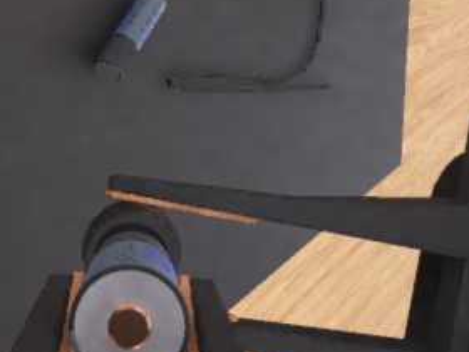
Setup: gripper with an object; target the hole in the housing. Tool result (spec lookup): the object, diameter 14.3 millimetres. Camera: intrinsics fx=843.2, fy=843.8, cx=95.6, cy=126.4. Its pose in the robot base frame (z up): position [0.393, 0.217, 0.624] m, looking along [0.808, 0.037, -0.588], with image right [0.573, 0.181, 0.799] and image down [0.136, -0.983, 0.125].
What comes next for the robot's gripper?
It's lined up and straight, so slide it straight in.
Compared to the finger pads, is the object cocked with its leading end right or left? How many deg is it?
0°
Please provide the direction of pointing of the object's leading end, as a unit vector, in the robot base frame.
[0.84, 0.00, -0.54]
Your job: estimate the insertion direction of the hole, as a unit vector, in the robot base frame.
[0.84, 0.00, -0.55]
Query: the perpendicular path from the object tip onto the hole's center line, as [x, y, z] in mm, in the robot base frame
[-0.1, -0.2, -0.1]
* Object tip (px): [131, 272]
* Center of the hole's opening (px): [131, 260]
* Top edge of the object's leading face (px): [131, 231]
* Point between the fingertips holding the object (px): [130, 289]
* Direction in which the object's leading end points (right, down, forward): [0.05, 0.05, 1.00]
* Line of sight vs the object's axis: 7°
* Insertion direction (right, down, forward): [0.04, 0.05, 1.00]
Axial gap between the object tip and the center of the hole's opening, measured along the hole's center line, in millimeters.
Can't tell exactly when looking along the axis: about 15 to 33 mm. A look from the side would settle it.
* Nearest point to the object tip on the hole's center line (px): [130, 273]
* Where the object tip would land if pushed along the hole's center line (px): [131, 259]
